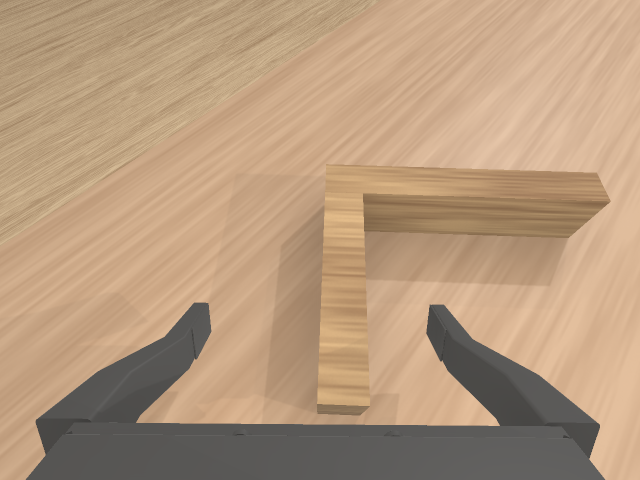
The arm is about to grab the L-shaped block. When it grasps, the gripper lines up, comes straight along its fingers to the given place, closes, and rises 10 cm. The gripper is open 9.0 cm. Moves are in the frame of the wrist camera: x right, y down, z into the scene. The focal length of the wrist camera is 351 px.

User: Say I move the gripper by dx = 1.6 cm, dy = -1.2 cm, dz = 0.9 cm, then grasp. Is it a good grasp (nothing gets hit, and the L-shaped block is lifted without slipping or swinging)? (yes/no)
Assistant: yes

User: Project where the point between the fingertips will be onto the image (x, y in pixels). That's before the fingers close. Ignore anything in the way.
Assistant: [354, 285]

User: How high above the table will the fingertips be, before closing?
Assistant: 2.6 cm
